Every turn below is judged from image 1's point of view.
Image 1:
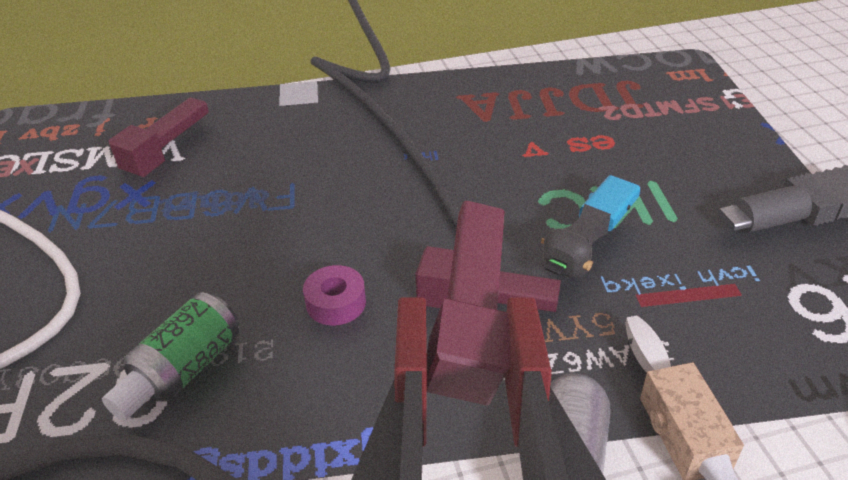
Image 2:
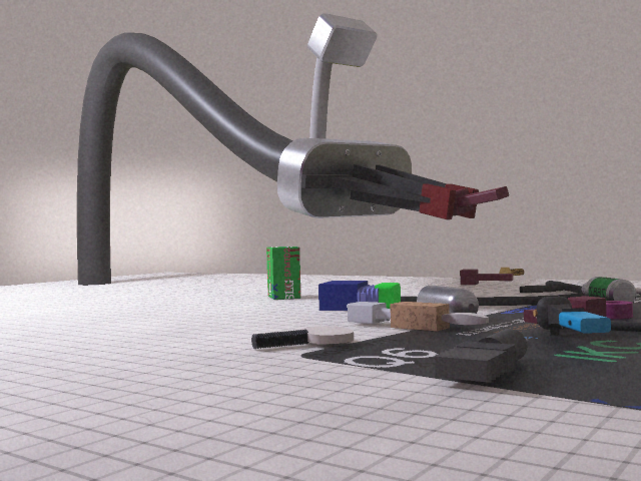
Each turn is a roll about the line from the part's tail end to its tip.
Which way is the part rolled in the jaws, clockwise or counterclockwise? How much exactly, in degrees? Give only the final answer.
clockwise, 12.0°
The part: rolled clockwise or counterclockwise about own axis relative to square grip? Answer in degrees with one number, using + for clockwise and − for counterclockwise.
12.0
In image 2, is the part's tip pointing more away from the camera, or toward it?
toward
